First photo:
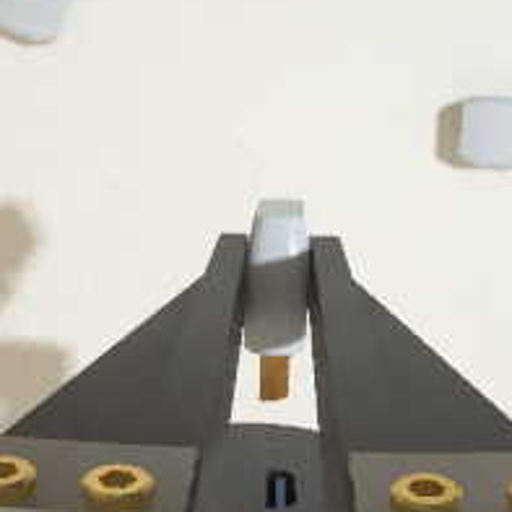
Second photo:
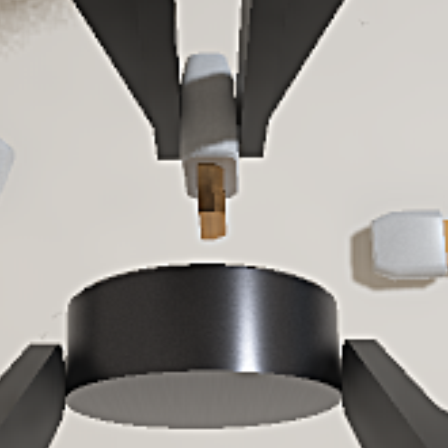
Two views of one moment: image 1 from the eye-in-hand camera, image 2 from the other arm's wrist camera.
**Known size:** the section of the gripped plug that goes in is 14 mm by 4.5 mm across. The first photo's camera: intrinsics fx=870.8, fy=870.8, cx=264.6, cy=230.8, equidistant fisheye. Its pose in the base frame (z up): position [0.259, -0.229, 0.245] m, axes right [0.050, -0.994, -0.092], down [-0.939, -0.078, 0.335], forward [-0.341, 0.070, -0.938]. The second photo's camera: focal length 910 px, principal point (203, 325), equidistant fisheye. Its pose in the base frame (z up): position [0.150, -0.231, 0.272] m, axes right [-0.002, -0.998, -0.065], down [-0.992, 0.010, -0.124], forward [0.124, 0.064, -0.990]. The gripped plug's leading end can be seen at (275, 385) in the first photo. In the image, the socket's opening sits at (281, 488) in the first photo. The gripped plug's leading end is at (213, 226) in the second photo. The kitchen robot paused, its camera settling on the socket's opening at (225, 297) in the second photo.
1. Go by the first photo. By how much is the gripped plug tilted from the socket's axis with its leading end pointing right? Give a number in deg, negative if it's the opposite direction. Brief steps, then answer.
Leading end at (275, 385)
30 mm back along its center line: (280, 209)
If it were straight, that would be at (283, 207)
The difference has a component of 3.3 px left
At about 6.32 px/mm, that's 3.3 / 6.32 = 0.5 mm
Its tail end leans asin(0.5 / 30) = 1° that way, so its leading end points right
Answer: 1

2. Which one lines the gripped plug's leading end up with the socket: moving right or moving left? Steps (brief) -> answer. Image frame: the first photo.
Leading end at (275, 385), socket at (281, 488)
Gap along the axis ≈ 15.5 mm
Pushed straight in, it lands at (271, 469)
Its miss has a component of 10.9 px left
Scale that way ≈ 5.93 px/mm
Offset = 10.9 / 5.93 = 1.8 mm
Answer: Right

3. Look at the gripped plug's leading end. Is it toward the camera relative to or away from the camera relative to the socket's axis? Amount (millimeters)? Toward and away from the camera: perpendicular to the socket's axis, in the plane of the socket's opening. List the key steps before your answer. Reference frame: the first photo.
The first photo: leading end at (275, 385), socket at (281, 488)
The second photo: leading end at (213, 226), socket at (225, 297)
Let g be the gap along the axis, d the offset away from the first photo's camera, and s the offset to the right in the first photo
s ≈ -1.8 mm
In the first photo it looks 17.1 mm out along the axis: 0.89 g + 0.46 d = 17.1
In the second photo it looks 12.4 mm out along the axis: 0.95 g - 0.32 d = 12.4
Solving: g = 15.5 mm, d = 7.2 mm
Answer: 7.2 mm away

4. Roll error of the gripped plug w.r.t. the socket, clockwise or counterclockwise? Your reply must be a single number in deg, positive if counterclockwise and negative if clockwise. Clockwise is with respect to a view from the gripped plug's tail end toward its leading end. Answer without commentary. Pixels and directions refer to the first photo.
-2

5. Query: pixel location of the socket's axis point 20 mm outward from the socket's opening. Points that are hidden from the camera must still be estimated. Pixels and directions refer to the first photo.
(287, 375)

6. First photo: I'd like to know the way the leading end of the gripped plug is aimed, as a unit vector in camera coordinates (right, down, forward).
[-0.02, 0.98, 0.21]

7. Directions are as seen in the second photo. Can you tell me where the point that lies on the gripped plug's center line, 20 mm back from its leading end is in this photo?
(209, 123)

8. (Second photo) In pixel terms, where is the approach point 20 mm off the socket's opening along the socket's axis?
(223, 184)

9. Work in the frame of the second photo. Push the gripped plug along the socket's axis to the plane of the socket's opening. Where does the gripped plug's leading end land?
(214, 311)

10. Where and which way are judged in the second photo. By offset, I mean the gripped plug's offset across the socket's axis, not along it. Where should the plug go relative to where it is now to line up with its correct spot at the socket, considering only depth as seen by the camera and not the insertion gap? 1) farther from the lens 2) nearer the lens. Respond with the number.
2

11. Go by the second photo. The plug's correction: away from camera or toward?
Toward the camera.

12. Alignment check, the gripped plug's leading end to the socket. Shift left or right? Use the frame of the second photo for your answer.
Right

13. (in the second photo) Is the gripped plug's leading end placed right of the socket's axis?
No
